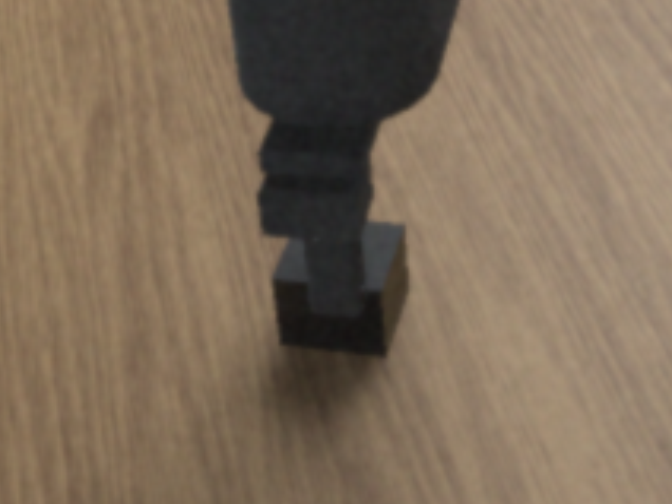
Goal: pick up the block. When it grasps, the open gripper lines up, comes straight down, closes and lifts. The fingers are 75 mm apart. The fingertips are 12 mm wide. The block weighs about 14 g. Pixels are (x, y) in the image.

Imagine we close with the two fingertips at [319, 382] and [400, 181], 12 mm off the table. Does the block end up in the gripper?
Yes
